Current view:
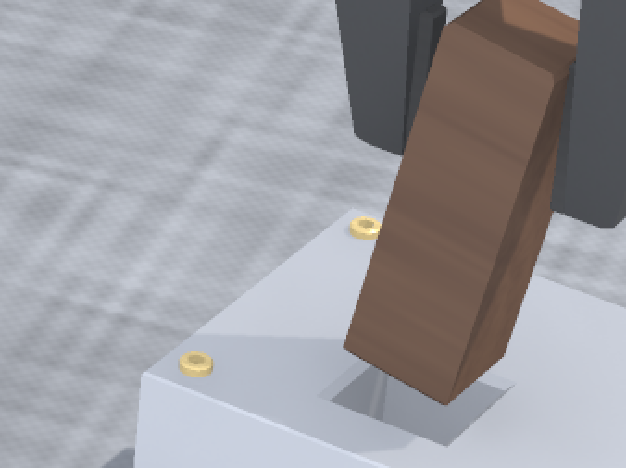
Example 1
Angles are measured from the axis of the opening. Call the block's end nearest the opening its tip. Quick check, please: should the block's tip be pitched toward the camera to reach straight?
Yes
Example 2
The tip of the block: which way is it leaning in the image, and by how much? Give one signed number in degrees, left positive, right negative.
9°
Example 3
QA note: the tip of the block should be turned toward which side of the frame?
Right
